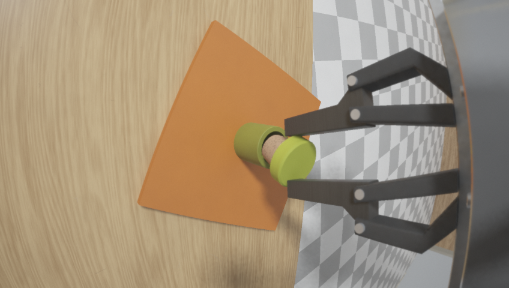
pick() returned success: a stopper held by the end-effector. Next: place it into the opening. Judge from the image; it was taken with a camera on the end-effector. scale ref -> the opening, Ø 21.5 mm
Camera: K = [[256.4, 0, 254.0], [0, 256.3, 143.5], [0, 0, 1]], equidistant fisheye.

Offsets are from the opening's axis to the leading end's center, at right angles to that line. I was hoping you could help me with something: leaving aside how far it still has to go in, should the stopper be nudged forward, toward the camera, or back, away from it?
back
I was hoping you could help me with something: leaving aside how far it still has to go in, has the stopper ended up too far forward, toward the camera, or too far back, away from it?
forward
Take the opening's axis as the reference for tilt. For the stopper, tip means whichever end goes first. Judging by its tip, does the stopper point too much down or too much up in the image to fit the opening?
up
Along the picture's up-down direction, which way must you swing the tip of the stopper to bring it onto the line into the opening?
Downward
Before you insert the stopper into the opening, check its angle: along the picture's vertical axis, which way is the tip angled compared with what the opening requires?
Up
